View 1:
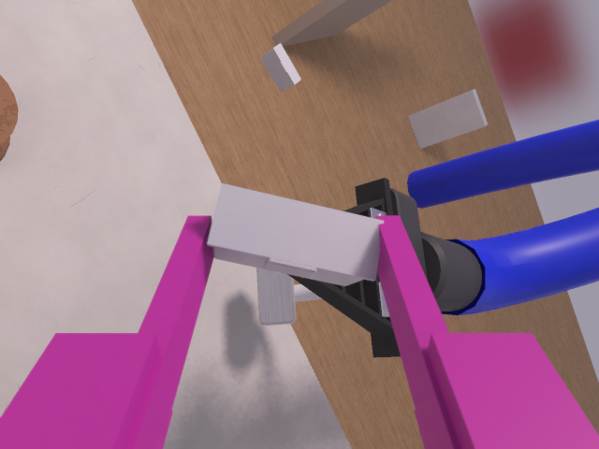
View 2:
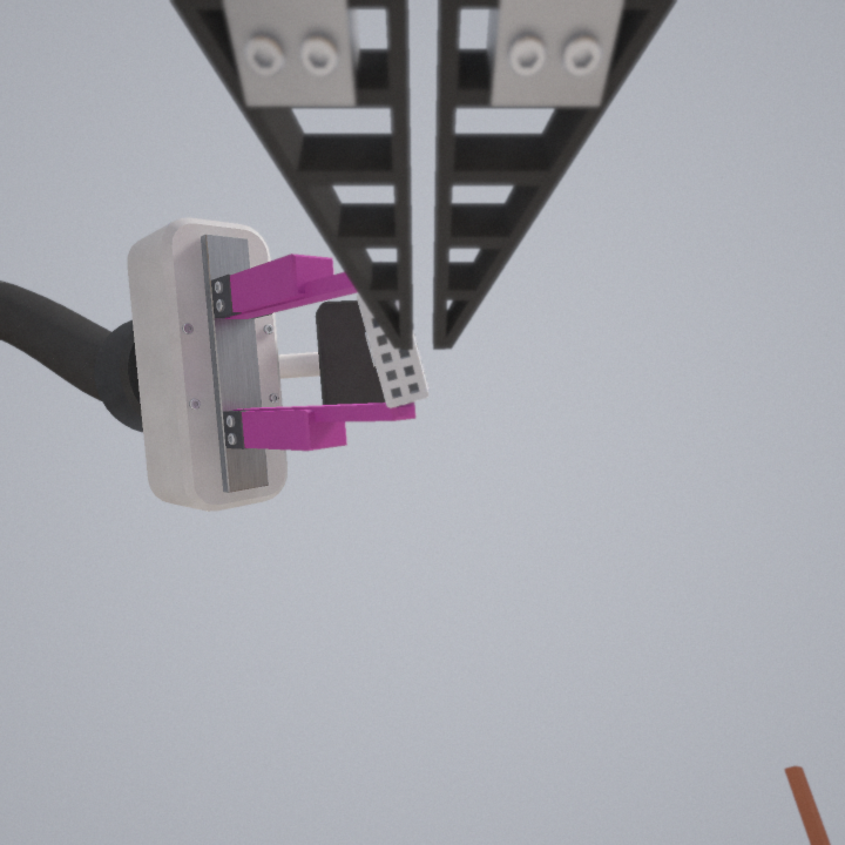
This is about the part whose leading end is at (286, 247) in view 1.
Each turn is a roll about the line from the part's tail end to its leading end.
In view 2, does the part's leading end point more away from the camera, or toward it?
toward

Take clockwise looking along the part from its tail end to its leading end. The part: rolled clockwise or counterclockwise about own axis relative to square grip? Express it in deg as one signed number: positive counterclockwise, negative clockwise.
-11

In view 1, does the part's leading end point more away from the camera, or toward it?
away

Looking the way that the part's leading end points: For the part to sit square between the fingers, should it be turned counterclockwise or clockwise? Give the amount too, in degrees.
counterclockwise, 11 deg
